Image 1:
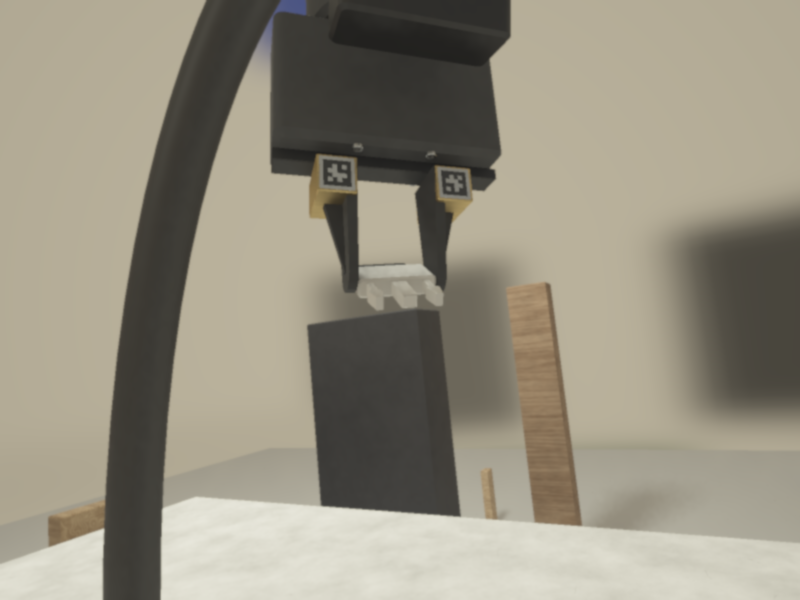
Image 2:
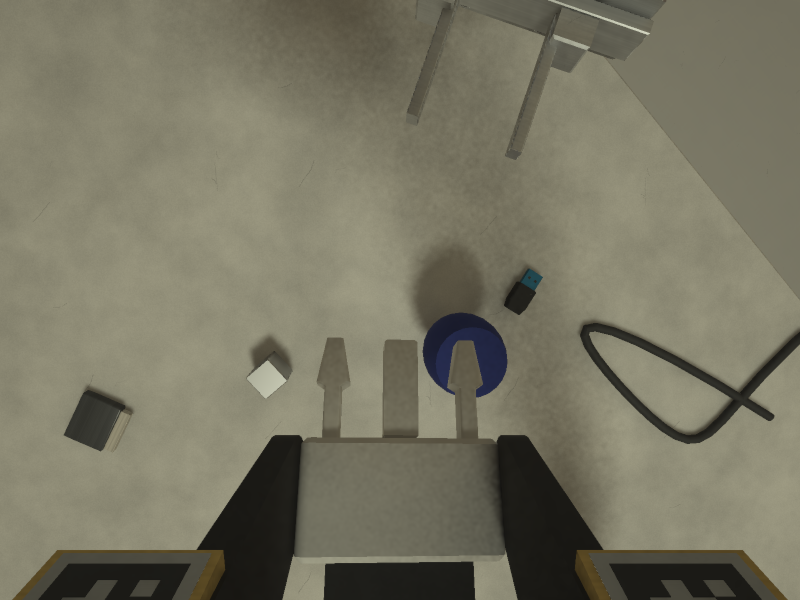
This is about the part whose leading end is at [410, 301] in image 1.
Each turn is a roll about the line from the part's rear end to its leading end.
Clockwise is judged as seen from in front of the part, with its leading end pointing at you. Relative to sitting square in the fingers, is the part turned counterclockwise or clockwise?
Counterclockwise
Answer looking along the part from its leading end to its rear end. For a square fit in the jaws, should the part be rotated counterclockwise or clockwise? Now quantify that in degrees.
Clockwise, 4.8°
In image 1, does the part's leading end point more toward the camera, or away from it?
Toward
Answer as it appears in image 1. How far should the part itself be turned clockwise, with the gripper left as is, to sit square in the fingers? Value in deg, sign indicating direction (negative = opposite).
4.8
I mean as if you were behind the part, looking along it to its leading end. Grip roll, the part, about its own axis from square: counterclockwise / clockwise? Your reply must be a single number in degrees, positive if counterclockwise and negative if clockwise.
-4.8
